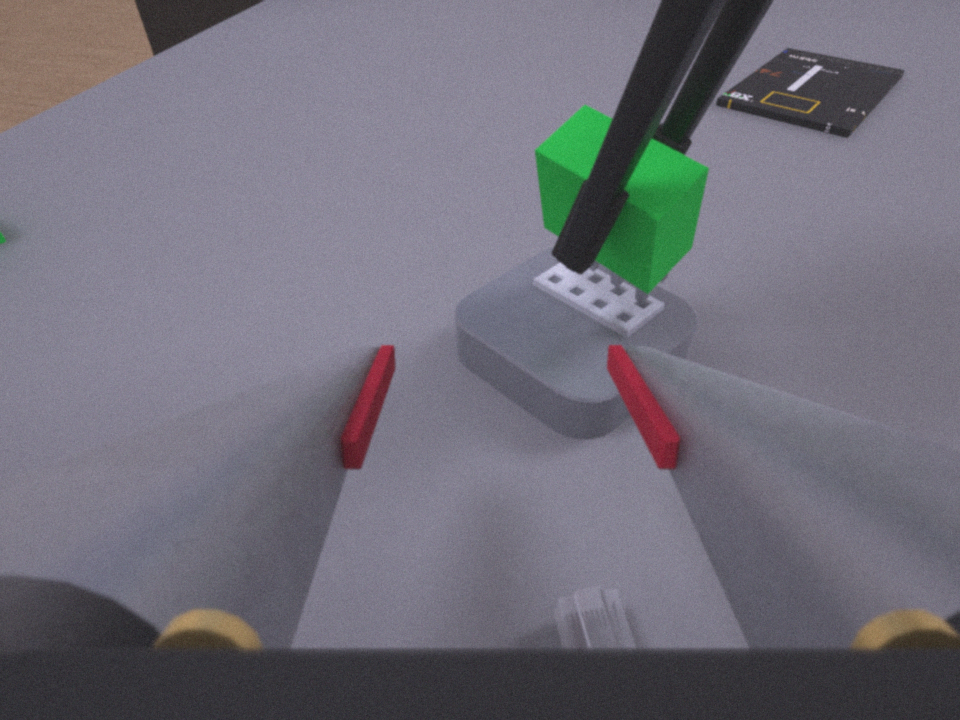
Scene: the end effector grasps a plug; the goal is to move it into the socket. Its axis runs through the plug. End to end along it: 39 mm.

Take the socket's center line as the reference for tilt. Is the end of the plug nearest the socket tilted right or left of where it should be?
right
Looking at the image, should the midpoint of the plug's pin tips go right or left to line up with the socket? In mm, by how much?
left, 3.5 mm
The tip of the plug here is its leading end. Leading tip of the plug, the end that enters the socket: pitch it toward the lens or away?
Toward the lens
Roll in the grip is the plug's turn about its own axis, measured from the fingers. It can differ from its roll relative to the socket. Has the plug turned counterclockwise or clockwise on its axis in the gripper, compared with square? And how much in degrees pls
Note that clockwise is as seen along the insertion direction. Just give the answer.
clockwise, 8°
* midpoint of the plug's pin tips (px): (614, 264)
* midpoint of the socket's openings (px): (597, 289)
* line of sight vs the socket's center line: 54°
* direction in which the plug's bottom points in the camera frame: [0.17, 0.45, 0.88]
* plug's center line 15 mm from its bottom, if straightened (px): (622, 214)
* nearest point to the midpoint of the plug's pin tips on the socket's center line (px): (601, 264)
